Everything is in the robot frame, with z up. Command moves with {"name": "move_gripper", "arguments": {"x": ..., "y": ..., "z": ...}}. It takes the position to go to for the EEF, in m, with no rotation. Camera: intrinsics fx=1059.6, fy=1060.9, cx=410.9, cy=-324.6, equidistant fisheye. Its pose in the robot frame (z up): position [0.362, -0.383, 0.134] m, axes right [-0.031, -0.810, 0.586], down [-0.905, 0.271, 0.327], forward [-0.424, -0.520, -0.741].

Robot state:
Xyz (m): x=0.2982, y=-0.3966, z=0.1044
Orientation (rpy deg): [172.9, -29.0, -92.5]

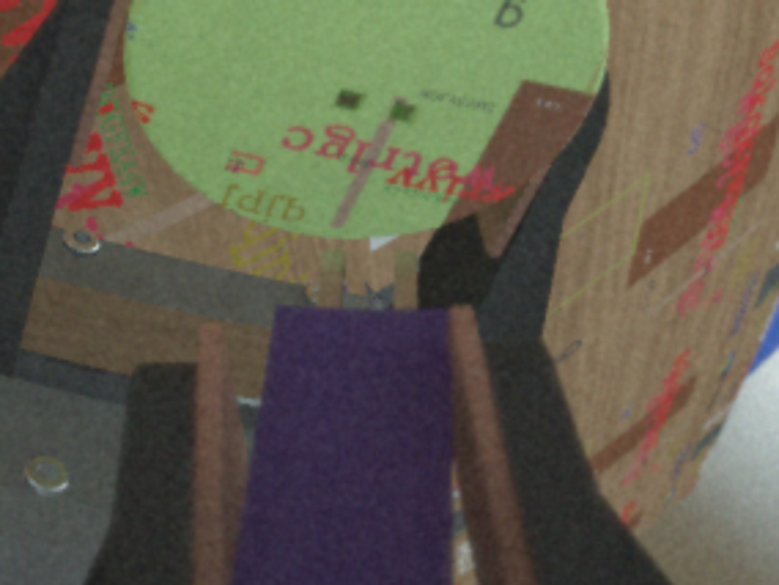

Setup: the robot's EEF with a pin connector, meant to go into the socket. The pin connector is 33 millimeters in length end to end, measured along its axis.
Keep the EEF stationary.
{"name": "move_gripper", "arguments": {"x": 0.2982, "y": -0.3966, "z": 0.1044}}
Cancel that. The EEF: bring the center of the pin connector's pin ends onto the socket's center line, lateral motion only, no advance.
{"name": "move_gripper", "arguments": {"x": 0.2951, "y": -0.3982, "z": 0.1058}}
